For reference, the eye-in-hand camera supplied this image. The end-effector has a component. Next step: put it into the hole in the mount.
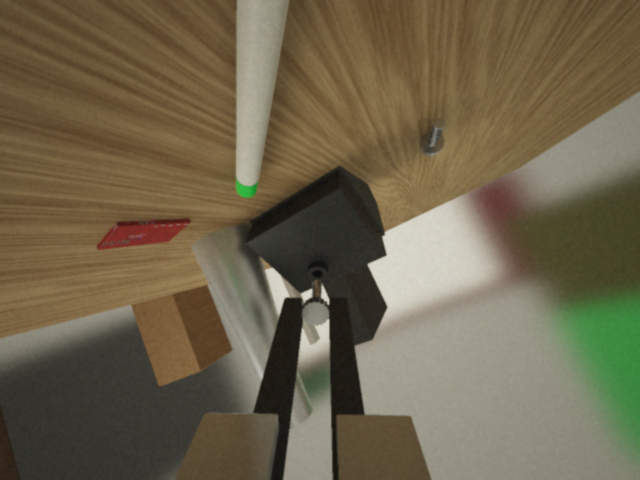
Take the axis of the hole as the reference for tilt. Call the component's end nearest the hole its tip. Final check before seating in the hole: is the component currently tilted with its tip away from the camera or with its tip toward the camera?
It is tilted with its tip 19° away from the camera.
